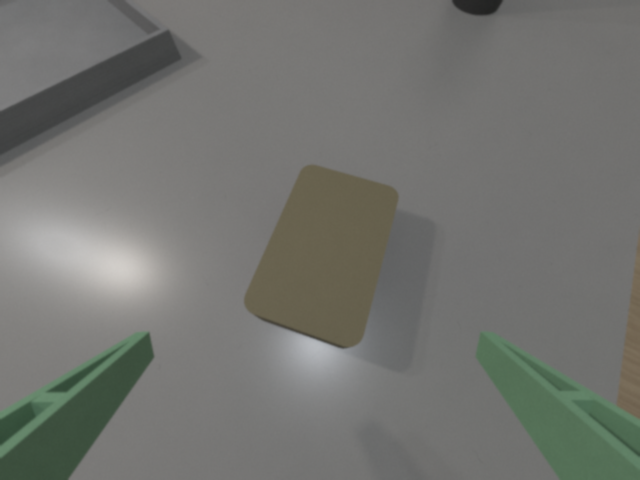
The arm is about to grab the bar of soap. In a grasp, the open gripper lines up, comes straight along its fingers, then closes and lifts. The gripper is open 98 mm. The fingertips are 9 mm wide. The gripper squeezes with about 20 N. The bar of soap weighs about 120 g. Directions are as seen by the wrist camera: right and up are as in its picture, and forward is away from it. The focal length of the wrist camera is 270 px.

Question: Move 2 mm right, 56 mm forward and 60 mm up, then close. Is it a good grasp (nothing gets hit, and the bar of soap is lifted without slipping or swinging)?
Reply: No.
